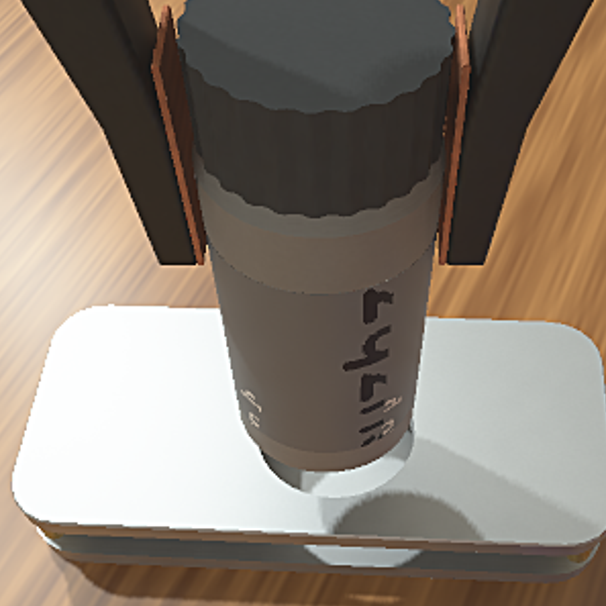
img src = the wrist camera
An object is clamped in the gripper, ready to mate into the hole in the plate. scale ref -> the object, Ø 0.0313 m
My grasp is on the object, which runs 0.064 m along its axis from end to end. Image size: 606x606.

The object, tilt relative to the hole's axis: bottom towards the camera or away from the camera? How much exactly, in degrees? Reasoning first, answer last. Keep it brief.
Bottom at (326, 406)
50 mm back along its center line: (319, 146)
If it were straight, that would be at (311, 149)
The difference has a component of 2.8 px away from the camera
At about 5.39 px/mm, that's 2.8 / 5.39 = 0.5 mm
Its upper end leans asin(0.5 / 50) = 1° that way, so its bottom points towards the camera
Answer: towards, 1°
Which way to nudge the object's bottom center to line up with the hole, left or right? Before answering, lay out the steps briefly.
Bottom at (326, 406), hole at (336, 429)
Gap along the axis ≈ 17.5 mm
Pushed straight in, it lands at (330, 460)
Its miss has a component of 7.5 px left
Scale that way ≈ 4.92 px/mm
Offset = 7.5 / 4.92 = 1.5 mm
Answer: right
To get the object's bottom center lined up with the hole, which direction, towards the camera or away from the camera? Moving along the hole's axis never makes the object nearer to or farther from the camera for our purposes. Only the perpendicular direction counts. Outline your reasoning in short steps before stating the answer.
Bottom at (326, 406), hole at (336, 429)
Gap along the axis ≈ 17.5 mm
Pushed straight in, it lands at (330, 460)
Its miss has a component of 30.7 px towards the camera
Scale that way ≈ 4.07 px/mm
Offset = 30.7 / 4.07 = 7.5 mm
Answer: away
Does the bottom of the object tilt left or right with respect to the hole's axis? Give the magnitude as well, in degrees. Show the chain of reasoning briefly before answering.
Bottom at (326, 406)
50 mm back along its center line: (319, 146)
If it were straight, that would be at (311, 149)
The difference has a component of 8.5 px right
At about 8.18 px/mm, that's 8.5 / 8.18 = 1.0 mm
Its upper end leans asin(1.0 / 50) = 1° that way, so its bottom points left
Answer: left, 1°
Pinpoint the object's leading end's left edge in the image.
(251, 408)
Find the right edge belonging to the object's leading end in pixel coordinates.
(401, 403)
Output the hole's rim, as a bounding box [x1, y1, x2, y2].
[257, 368, 414, 497]
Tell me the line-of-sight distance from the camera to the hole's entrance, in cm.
16.1 cm
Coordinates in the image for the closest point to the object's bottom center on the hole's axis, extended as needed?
(333, 373)
